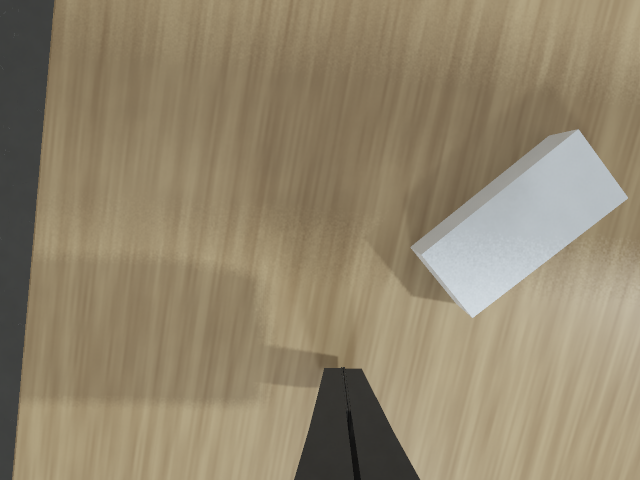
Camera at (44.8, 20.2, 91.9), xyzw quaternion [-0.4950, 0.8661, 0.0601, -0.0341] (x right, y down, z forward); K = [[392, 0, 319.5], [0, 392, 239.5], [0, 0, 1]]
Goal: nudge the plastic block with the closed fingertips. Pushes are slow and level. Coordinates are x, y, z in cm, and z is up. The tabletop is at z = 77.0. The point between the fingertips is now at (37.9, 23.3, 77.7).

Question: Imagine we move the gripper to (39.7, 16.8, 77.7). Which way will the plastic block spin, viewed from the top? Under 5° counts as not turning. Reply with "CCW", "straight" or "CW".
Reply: straight

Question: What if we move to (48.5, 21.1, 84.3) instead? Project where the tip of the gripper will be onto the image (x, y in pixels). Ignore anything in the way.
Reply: (179, 32)
